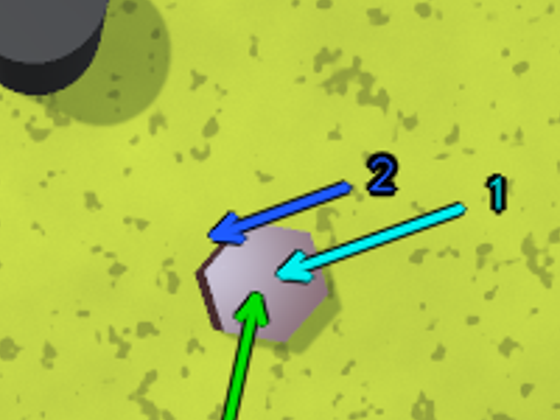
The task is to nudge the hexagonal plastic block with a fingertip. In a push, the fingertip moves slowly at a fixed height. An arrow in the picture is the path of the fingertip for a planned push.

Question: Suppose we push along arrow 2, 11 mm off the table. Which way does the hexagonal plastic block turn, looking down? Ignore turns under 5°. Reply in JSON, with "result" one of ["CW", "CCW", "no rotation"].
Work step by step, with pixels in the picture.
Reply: The push goes from [345, 187] to [215, 235].
In the picture, it goes mostly left.
The center of mass is at [259, 283].
The push's line passes above the center of mass.
Pushing left, above the center of mass, turns it counterclockwise.
Answer: {"result": "CCW"}
